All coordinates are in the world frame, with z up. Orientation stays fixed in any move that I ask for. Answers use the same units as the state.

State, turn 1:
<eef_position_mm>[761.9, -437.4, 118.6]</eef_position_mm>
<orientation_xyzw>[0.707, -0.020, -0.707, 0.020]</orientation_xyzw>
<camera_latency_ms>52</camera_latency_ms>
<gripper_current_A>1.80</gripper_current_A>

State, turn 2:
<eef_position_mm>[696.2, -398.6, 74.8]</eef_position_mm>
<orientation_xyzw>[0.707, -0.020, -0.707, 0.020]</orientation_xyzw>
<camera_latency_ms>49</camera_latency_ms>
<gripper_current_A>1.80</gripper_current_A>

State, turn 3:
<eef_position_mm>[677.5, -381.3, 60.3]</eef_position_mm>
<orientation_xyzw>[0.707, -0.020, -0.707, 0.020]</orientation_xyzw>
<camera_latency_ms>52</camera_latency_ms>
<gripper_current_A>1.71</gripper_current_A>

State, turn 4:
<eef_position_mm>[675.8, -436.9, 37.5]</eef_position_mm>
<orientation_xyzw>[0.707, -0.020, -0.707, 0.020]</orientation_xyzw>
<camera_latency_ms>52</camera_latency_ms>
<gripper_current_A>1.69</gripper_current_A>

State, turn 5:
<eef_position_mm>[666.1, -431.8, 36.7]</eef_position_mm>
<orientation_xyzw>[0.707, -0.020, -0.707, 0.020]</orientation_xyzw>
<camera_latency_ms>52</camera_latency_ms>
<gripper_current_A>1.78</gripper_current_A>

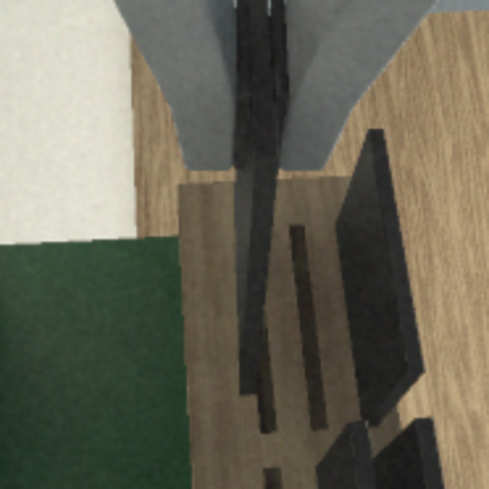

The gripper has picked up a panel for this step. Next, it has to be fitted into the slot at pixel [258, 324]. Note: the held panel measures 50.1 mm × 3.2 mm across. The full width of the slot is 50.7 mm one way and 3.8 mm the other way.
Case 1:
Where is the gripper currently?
[666.1, -431.8, 36.7]
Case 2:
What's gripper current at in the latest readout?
1.78 A
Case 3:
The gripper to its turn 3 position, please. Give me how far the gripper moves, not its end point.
[11.4, 50.5, 23.6]
